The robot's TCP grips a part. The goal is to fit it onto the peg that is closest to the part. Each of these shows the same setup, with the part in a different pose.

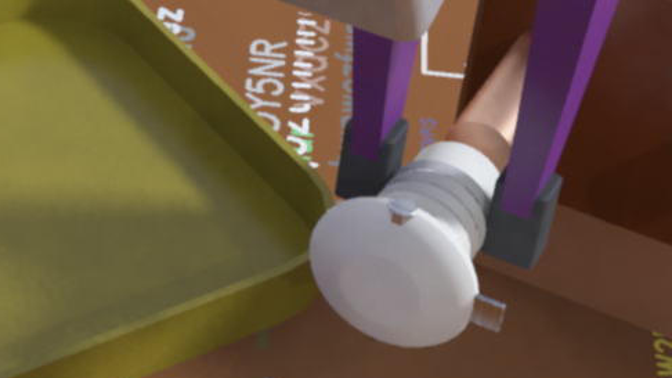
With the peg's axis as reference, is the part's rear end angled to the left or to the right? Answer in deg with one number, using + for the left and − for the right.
0
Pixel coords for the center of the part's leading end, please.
(458, 181)
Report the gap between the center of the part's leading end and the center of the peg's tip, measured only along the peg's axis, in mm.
11.6

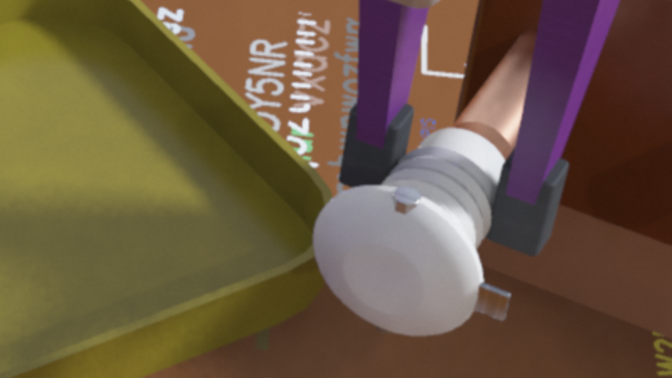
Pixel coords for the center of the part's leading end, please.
(463, 167)
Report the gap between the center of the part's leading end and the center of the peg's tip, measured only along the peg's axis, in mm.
12.2

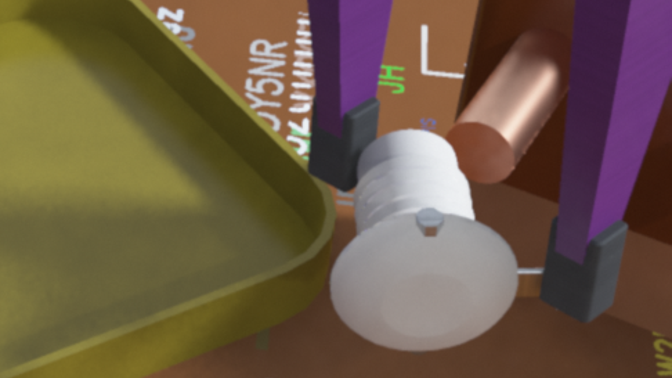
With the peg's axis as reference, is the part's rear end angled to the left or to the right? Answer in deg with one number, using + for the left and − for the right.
-28
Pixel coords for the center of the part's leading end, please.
(406, 166)
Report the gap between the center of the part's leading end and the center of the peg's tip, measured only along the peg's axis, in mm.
24.8

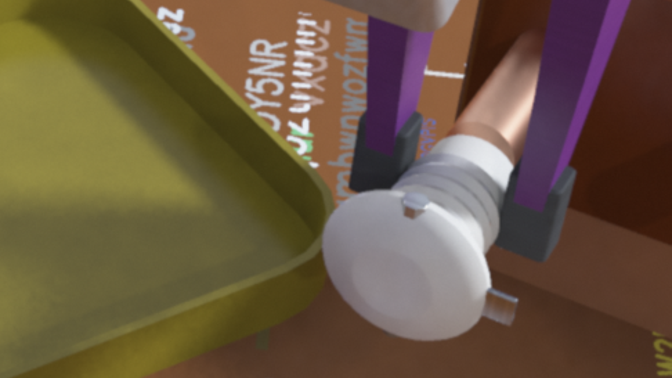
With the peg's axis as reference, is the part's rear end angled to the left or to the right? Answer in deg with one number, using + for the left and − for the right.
+1
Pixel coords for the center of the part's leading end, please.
(472, 174)
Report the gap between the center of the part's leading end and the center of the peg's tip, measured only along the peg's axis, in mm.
9.2

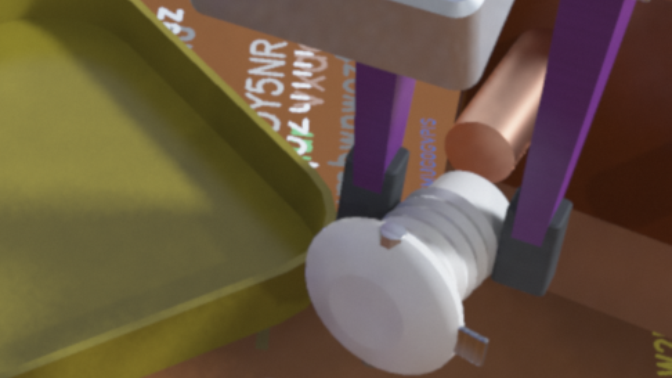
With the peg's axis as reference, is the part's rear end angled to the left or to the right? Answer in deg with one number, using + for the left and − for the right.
+8
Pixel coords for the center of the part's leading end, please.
(472, 212)
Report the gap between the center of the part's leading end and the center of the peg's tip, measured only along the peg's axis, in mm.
18.1
